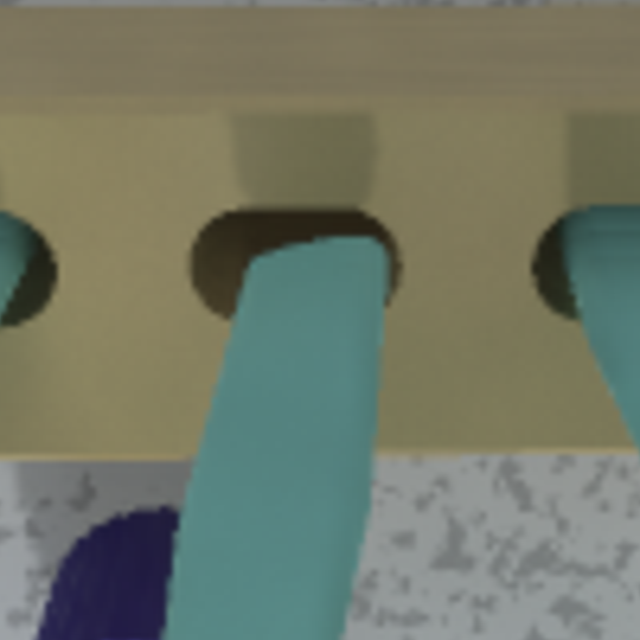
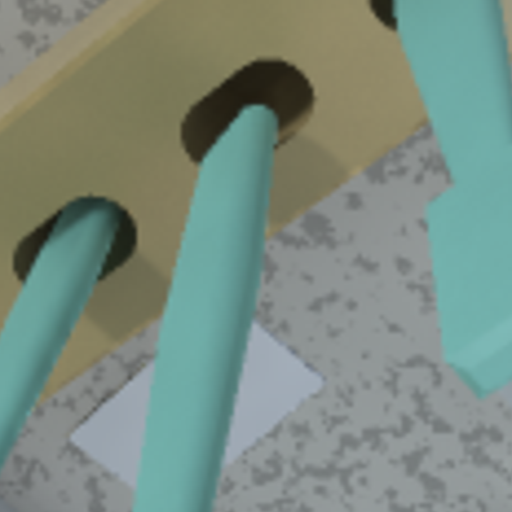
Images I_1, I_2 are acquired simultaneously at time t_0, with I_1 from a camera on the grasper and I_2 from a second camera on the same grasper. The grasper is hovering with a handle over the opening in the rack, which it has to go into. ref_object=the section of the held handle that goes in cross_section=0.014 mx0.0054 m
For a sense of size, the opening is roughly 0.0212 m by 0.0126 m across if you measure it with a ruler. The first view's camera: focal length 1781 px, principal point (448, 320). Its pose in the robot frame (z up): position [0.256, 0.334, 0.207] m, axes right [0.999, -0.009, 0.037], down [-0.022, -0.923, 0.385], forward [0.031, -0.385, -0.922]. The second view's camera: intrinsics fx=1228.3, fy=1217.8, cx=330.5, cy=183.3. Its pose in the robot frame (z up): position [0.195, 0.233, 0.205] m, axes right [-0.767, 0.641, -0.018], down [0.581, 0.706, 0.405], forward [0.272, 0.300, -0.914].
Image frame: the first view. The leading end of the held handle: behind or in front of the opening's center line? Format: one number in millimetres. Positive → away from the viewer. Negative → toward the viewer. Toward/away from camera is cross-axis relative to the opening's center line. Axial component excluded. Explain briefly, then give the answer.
The first view: leading end at (319, 256), opening at (295, 267)
The second view: leading end at (240, 135), opening at (247, 117)
Let g be the gap along the axis, d the offset away from the first view's camera, and s the offset to the right in the first view
s ≈ 2.2 mm
In the first view it looks -1.4 mm out along the axis: 0.36 g + 0.93 d - 0.02 s = -1.4
In the second view it looks 2.7 mm out along the axis: 0.36 g - 0.65 d + 0.67 s = 2.7
Solving: g = 0.5 mm, d = -1.6 mm
So: -1.6

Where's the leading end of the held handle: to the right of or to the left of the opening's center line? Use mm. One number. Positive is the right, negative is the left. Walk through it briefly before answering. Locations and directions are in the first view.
Leading end at (319, 256), opening at (295, 267)
Gap along the axis ≈ 0.5 mm
Pushed straight in, it lands at (319, 254)
Its miss has a component of 22.5 px to the right
Scale that way ≈ 10.07 px/mm
Offset = 22.5 / 10.07 = 2.2 mm
So: 2.2

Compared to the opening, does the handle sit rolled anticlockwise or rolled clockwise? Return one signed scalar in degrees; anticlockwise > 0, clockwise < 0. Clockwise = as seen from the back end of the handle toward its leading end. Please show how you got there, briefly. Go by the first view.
Across its leading end, its midline runs from (278, 264) to (360, 248)
Matched to the opening, that would run from (277, 256) to (361, 256)
So it's rolled about 12° anticlockwise
So: 12

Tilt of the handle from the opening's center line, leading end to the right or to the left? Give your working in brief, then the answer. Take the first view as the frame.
Leading end at (319, 256)
50 mm back along its center line: (277, 496)
If it were straight, that would be at (299, 496)
The difference has a component of 21.2 px to the left
At about 13.68 px/mm, that's 21.2 / 13.68 = 1.5 mm
Its back end leans asin(1.5 / 50) = 2° that way, so its leading end points to the right
So: right
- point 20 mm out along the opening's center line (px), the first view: (286, 347)
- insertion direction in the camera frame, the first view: [-0.04, -0.38, 0.92]
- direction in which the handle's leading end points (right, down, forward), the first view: [-0.01, -0.39, 0.92]
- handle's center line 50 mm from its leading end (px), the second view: (211, 298)
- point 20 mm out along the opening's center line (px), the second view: (234, 172)
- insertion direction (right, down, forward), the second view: [0.02, -0.40, 0.91]
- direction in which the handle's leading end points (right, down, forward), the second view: [-0.01, -0.39, 0.92]
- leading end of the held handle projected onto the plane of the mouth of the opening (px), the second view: (240, 134)

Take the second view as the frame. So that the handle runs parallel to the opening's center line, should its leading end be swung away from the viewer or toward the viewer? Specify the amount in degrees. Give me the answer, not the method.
toward, 1°

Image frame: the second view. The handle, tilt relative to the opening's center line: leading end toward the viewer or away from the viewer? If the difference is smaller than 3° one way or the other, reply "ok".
ok
